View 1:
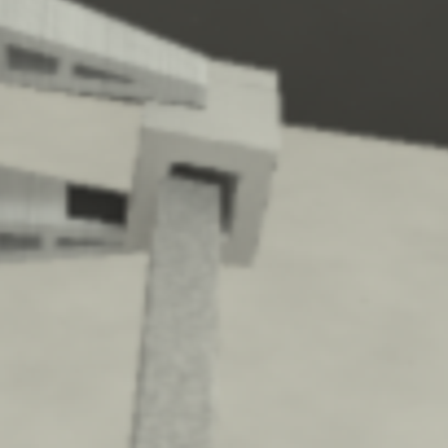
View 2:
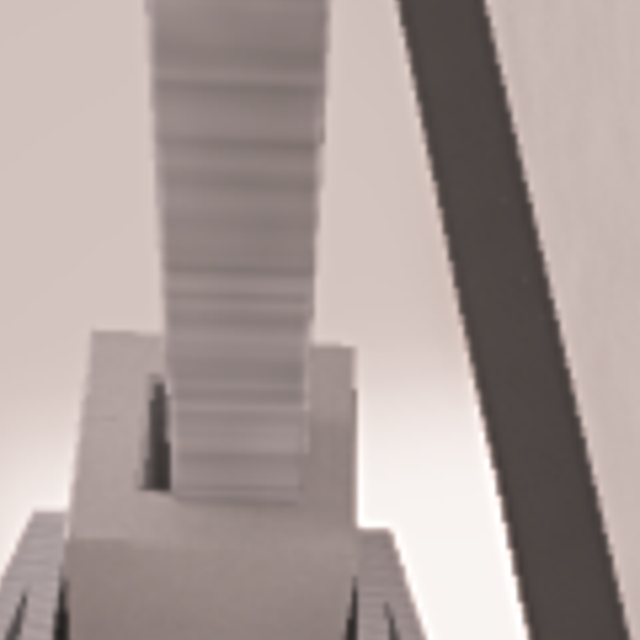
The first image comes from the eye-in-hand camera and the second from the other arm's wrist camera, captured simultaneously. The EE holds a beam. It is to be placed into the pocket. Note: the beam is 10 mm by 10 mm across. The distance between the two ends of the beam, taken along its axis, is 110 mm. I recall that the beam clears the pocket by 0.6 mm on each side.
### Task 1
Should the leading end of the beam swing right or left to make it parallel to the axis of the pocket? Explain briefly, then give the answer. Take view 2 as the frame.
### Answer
Leading end at [239, 453]
30 mm back along its center line: [240, 148]
If it were straight, that would be at [261, 147]
The difference has a component of 21.4 px left
At about 16.1 px/mm, that's 21.4 / 16.1 = 1.3 mm
Its rear end leans asin(1.3 / 30) = 2° that way, so its leading end points right
=> left
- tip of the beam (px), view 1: [185, 209]
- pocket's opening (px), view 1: [199, 200]
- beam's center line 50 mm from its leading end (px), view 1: [175, 380]
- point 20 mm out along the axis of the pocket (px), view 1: [197, 266]
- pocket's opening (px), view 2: [218, 435]
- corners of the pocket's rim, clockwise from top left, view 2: [152, 378], [289, 387], [288, 495], [142, 487]
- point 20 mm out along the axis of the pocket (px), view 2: [228, 247]
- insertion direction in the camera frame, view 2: [-0.09, 0.60, 0.79]
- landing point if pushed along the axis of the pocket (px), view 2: [239, 456]
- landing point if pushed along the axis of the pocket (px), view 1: [185, 207]
